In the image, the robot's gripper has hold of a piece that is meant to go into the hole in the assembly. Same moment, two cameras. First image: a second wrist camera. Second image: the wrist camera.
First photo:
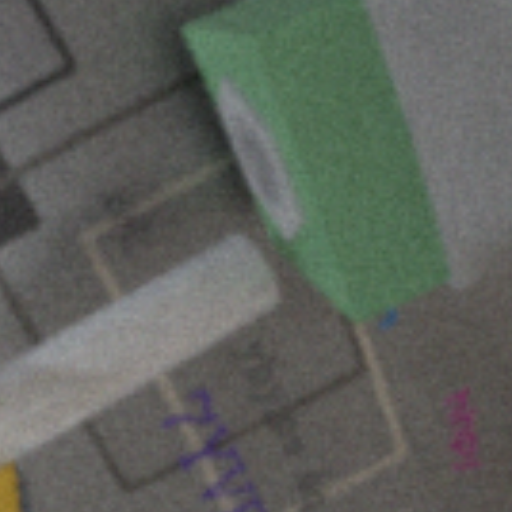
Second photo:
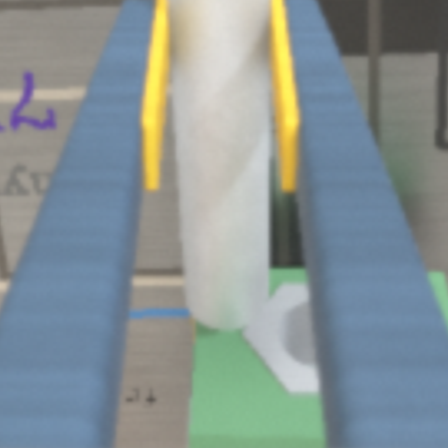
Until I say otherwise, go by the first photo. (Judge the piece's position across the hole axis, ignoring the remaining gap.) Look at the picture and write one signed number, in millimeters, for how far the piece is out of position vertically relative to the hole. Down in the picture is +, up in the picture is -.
+19.2 mm
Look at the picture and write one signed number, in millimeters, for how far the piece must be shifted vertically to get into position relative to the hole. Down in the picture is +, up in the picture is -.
-19.2 mm
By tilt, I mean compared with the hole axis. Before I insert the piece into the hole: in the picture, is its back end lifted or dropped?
Dropped
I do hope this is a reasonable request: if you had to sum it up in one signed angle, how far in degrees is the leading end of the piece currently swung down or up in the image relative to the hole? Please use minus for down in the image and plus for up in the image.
+5°
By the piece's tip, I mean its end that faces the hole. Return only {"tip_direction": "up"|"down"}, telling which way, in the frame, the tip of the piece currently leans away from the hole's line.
{"tip_direction": "up"}
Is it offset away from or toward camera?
Away
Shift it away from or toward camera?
Toward
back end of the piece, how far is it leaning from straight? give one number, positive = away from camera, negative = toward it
-10°
